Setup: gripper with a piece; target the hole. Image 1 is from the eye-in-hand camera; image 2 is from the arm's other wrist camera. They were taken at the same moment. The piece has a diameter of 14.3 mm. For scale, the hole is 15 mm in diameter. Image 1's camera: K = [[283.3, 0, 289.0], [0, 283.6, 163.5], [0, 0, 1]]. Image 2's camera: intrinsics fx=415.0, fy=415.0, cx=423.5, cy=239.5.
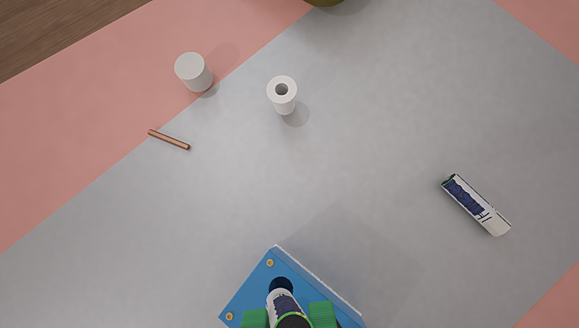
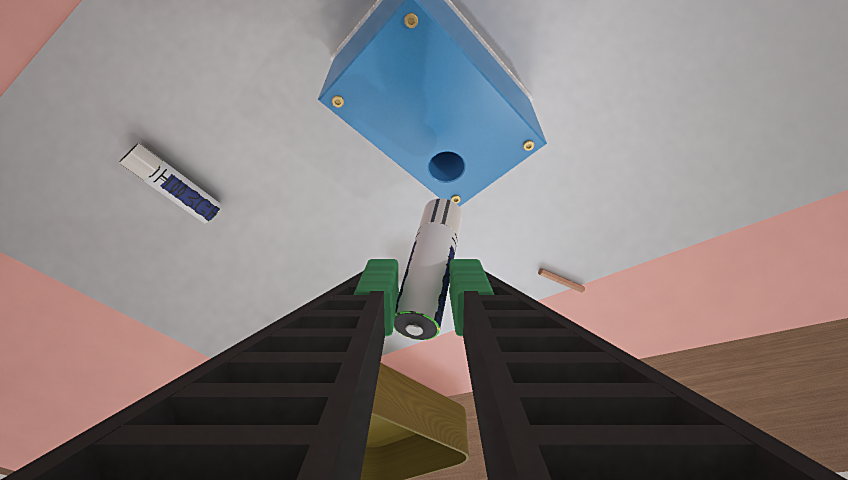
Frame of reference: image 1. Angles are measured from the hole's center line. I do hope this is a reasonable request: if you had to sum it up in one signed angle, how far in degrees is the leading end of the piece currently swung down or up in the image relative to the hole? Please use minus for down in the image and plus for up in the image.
-2°

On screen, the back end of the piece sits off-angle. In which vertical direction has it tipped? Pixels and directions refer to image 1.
Up

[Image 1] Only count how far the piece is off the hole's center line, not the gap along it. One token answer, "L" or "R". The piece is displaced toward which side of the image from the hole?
R

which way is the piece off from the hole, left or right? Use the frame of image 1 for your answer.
right

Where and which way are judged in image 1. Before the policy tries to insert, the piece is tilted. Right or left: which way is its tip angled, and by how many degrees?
Left, 11 degrees

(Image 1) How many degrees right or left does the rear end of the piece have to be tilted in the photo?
11° left.
